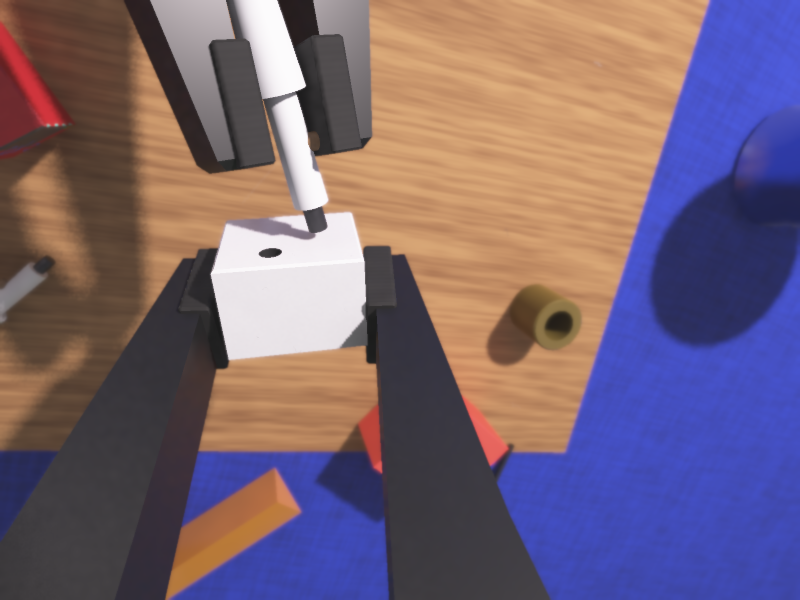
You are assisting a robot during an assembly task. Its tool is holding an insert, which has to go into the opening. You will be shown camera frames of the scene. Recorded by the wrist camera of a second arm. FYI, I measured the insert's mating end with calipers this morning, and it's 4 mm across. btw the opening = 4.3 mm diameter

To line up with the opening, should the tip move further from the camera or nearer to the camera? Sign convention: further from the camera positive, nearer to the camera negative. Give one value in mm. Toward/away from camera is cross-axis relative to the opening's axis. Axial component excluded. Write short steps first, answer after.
Tip at (318, 228), opening at (270, 252)
Gap along the axis ≈ 2.3 mm
Pushed straight in, it lands at (319, 239)
Its miss has a component of 9.1 px further from the camera
Scale that way ≈ 2.09 px/mm
Offset = 9.1 / 2.09 = 4.4 mm
Final answer: -4.4
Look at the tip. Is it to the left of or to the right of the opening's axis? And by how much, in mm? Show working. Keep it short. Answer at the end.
Tip at (318, 228), opening at (270, 252)
Gap along the axis ≈ 2.3 mm
Pushed straight in, it lands at (319, 239)
Its miss has a component of 50.2 px to the right
Scale that way ≈ 5.15 px/mm
Offset = 50.2 / 5.15 = 9.7 mm
Final answer: Right, 9.7 mm
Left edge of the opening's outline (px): (258, 253)
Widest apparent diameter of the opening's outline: 23 px
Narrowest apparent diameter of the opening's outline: 9 px
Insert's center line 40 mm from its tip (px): (252, 3)
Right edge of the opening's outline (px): (281, 251)
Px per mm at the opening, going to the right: 5.3
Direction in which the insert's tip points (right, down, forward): [0.19, 0.84, 0.51]
